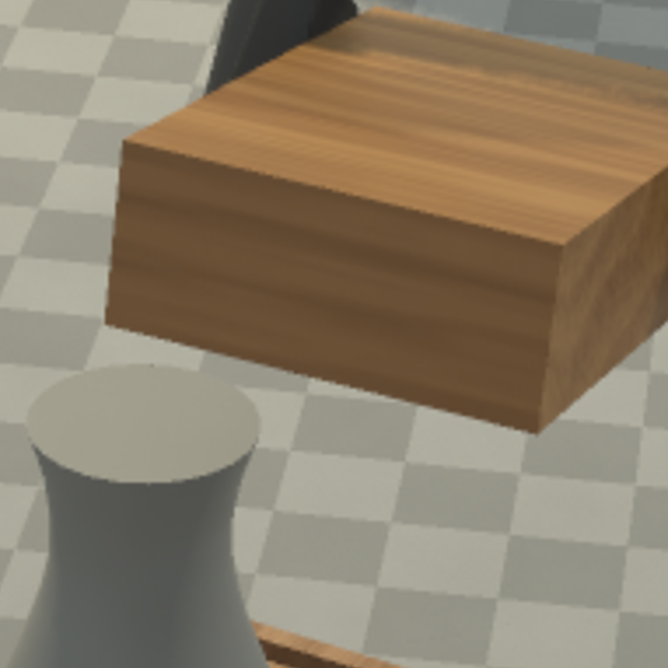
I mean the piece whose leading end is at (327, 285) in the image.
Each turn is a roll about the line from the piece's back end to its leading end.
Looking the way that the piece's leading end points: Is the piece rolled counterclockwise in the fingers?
No
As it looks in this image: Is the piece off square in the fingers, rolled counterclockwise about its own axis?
Yes
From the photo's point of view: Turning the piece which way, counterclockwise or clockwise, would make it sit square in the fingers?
Clockwise
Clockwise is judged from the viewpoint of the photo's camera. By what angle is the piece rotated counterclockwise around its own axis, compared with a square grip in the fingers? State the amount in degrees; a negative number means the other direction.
4
